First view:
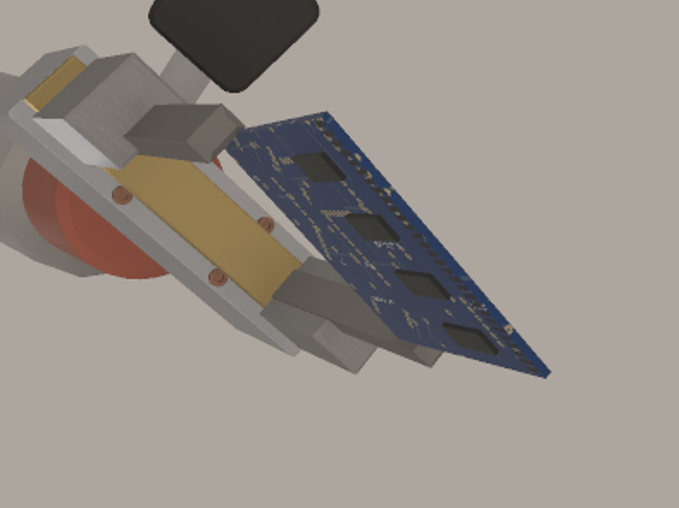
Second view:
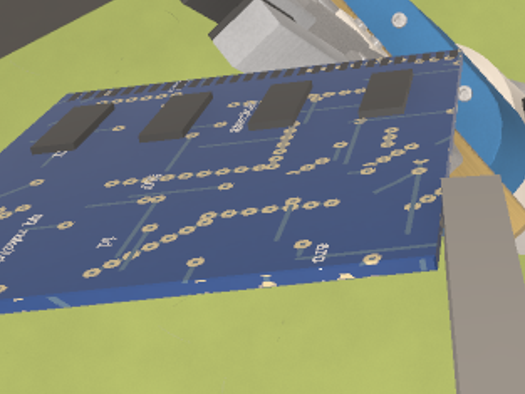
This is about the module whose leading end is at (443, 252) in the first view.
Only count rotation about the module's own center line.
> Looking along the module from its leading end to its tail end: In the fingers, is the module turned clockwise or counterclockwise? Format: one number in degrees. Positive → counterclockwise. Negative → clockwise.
-5

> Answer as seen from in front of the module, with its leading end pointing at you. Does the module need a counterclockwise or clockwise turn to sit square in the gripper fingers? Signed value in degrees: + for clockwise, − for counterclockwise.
-5

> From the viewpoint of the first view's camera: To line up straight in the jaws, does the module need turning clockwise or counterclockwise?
counterclockwise

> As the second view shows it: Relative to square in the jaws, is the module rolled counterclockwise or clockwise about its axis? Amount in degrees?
counterclockwise, 5°

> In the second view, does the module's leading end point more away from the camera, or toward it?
away
